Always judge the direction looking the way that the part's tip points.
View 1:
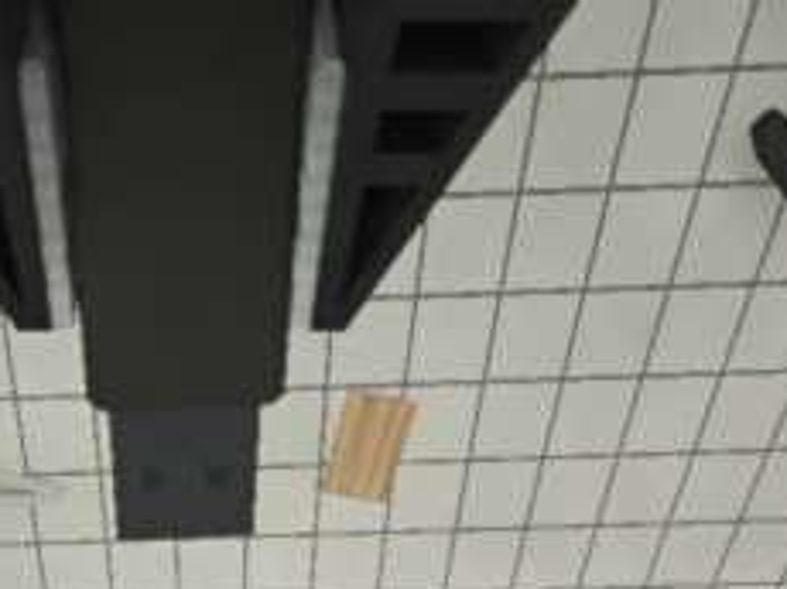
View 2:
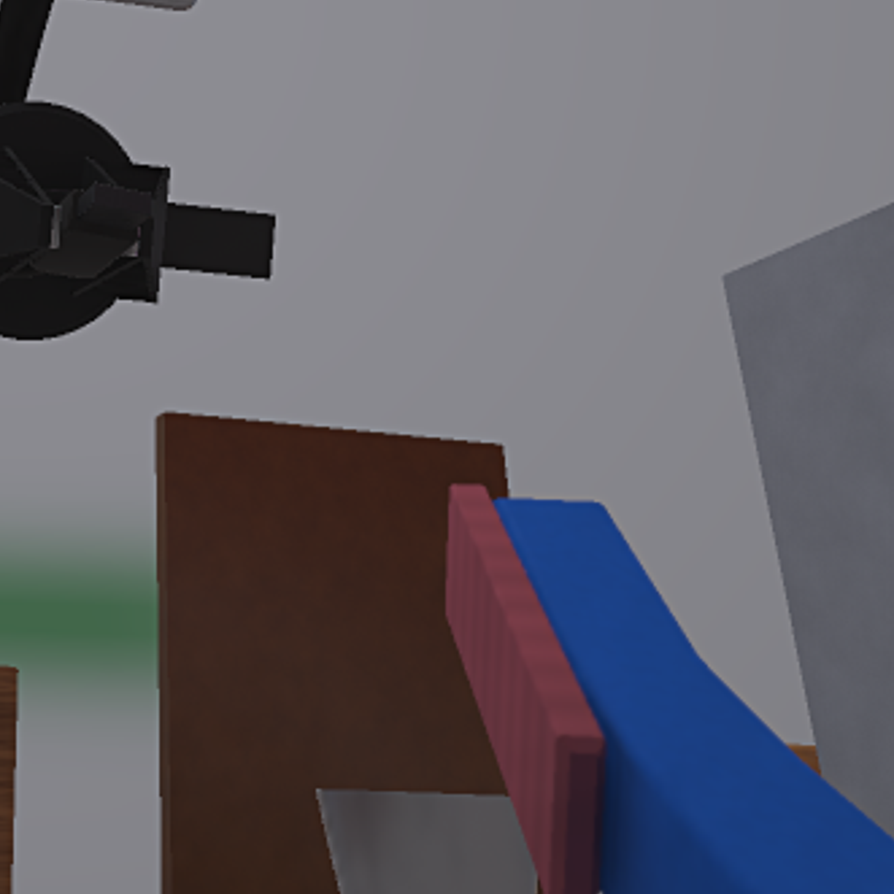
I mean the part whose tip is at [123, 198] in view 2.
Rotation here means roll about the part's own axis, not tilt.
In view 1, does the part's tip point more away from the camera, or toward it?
away
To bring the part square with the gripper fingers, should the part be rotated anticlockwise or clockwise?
clockwise
